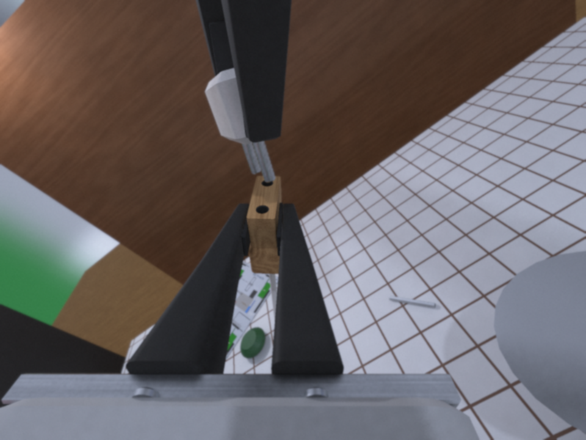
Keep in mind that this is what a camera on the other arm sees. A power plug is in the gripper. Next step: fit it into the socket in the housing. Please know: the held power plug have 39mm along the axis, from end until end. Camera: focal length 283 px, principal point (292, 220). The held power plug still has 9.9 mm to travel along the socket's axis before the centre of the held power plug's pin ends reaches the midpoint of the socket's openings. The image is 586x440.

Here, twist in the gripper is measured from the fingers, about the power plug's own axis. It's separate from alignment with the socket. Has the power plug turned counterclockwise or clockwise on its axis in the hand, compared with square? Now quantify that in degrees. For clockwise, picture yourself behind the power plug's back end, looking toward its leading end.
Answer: counterclockwise, 6 degrees

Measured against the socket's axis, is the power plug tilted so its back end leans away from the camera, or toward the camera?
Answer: away

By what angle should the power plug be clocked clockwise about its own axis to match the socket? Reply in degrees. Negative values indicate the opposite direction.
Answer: 28

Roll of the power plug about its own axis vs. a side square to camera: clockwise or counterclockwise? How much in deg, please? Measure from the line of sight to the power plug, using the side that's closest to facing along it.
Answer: counterclockwise, 13 degrees

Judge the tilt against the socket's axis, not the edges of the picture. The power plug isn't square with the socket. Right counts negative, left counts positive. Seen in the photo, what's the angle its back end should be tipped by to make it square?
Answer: -13°

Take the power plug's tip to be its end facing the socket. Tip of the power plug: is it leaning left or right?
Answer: Right.
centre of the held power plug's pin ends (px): (263, 176)
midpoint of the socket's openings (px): (265, 195)
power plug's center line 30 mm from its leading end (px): (238, 100)
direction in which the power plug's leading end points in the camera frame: [0.26, 0.87, 0.42]
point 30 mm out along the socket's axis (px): (259, 130)
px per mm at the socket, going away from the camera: 1.4
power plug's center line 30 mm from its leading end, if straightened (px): (256, 102)
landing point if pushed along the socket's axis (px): (264, 195)
